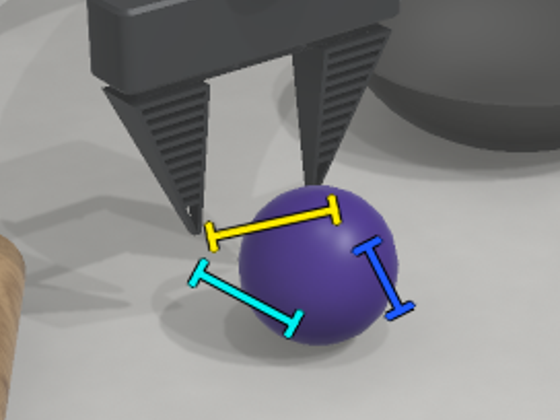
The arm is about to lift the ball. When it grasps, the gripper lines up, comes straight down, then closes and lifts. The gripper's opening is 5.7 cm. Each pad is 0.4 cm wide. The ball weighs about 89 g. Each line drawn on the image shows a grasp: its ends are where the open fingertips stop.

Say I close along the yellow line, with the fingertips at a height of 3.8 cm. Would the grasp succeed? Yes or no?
No
